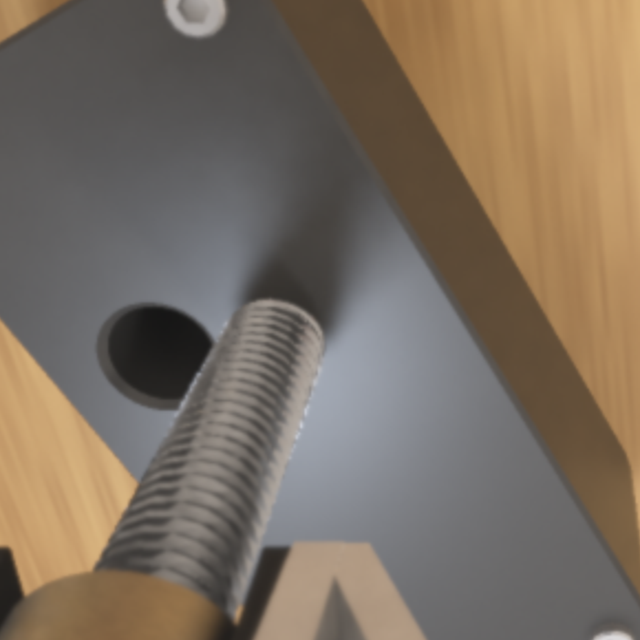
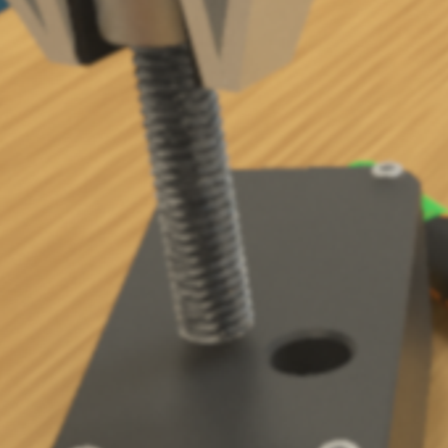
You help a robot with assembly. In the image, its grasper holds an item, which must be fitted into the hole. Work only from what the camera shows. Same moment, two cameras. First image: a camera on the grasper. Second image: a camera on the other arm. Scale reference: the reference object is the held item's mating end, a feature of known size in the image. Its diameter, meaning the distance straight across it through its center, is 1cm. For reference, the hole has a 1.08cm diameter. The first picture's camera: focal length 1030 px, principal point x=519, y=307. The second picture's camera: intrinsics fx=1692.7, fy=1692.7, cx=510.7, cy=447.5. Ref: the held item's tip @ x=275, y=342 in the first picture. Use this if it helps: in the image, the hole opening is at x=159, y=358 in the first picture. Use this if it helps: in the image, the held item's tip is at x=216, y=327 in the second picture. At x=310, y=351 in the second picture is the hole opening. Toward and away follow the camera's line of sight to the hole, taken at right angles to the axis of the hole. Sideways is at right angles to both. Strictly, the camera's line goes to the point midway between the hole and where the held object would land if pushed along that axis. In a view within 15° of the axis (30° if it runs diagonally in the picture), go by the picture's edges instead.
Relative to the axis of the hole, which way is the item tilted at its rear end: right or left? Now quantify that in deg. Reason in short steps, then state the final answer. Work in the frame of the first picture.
Tip at x=275, y=342
30 mm back along its center line: x=184, y=548
If it were straight, that would be at x=177, y=547
The difference has a component of 6.9 px right
At about 14.49 px/mm, that's 6.9 / 14.49 = 0.5 mm
Its rear end leans asin(0.5 / 30) = 1° that way, so its tip points left
Answer: 1° right
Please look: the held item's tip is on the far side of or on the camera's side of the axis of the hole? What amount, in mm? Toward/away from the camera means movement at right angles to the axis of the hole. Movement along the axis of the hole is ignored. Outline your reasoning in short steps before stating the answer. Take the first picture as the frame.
The first picture: tip at x=275, y=342, hole at x=159, y=358
The second picture: tip at x=216, y=327, hole at x=310, y=351
Let g be the gap along the axis, d the offset away from the first picture's camera, and s the offset to the right in the first picture
s ≈ 8.9 mm
In the first picture it looks -6.8 mm out along the axis: 0.58 g + 0.81 d - 0.06 s = -6.8
In the second picture it looks 4.5 mm out along the axis: 0.87 g + 0.17 d + 0.47 s = 4.5
Solving: g = 2.2 mm, d = -9.3 mm
Answer: 9.3 mm to the camera's side
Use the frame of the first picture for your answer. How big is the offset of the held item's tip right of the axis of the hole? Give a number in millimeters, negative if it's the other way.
8.9
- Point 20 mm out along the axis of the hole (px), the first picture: x=78, y=478
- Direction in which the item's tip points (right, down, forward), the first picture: [0.00, -0.45, 0.89]
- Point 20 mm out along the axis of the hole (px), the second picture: x=294, y=212
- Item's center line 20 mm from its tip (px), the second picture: x=193, y=188
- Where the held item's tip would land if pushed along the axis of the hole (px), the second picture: x=218, y=342
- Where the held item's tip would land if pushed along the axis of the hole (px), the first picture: x=280, y=331
